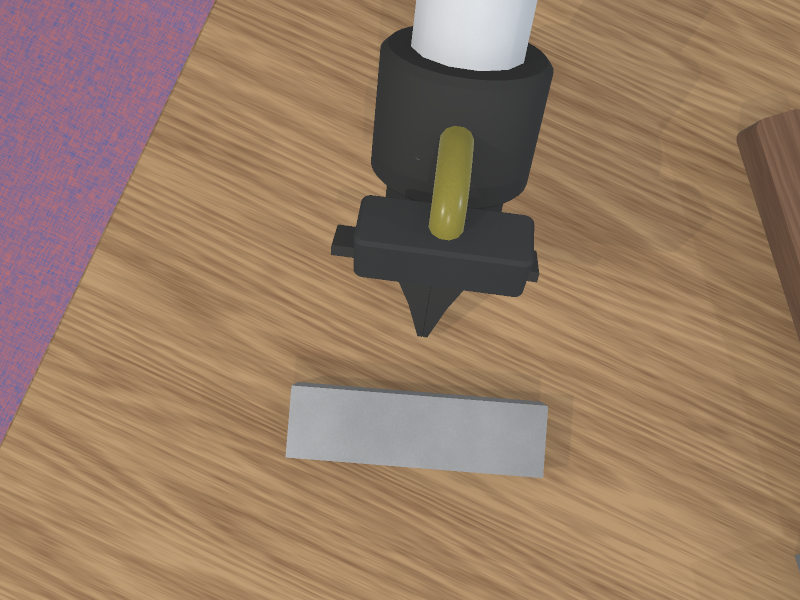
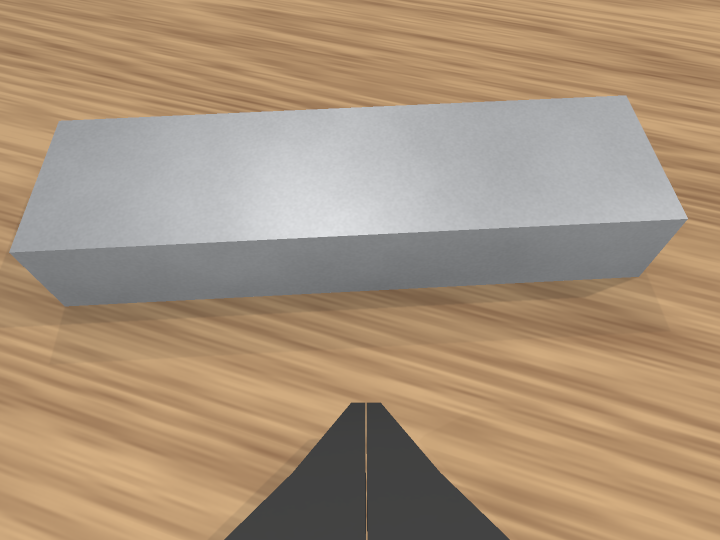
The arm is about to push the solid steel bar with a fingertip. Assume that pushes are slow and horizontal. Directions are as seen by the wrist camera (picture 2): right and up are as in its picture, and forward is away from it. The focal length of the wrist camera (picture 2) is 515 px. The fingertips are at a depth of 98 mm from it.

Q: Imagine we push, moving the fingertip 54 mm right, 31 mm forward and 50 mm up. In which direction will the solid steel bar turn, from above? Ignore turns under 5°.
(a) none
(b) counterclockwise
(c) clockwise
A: b

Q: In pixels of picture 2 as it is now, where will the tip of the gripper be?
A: [579, 184]
